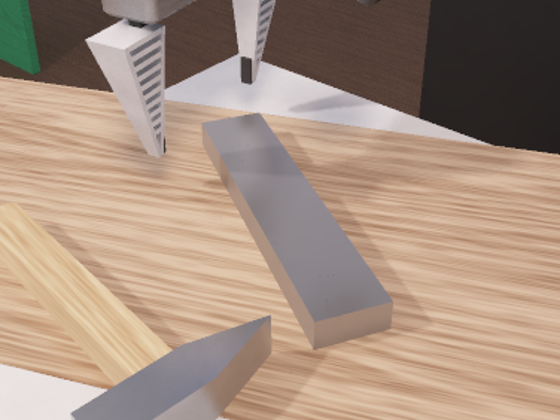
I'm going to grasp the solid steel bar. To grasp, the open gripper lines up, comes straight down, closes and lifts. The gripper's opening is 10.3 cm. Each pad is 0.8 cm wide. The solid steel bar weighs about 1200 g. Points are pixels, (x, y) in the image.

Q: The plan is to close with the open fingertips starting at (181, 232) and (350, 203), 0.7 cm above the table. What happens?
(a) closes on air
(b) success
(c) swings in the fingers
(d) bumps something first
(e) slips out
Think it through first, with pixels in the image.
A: Way in: clear.
The fingers overlap it by 1.1 cm from their tips.
Width at the pads: 4.1 cm
Once gripped, the pads press on it head-on.
Weight: about 1200 g
Center of mass: (281, 210), 0.2 cm horizontally from the middle of where it's gripped
The pads can hold that.
Answer: b
